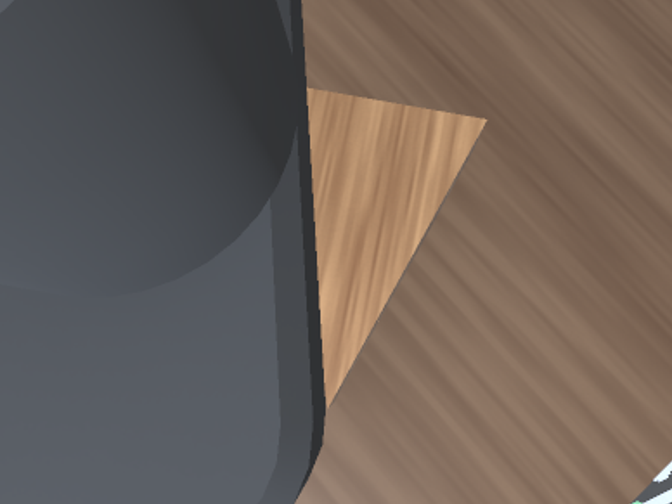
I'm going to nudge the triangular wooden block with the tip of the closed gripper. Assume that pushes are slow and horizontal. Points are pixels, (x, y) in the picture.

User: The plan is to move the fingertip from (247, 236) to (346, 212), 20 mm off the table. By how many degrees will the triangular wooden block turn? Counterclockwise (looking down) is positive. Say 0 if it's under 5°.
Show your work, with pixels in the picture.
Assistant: In the picture, it goes mostly right.
The center of mass is at (369, 209).
The push's line passes through the center of mass.
Pushing right, through the center of mass, slides it with almost no turn.
Answer: 0
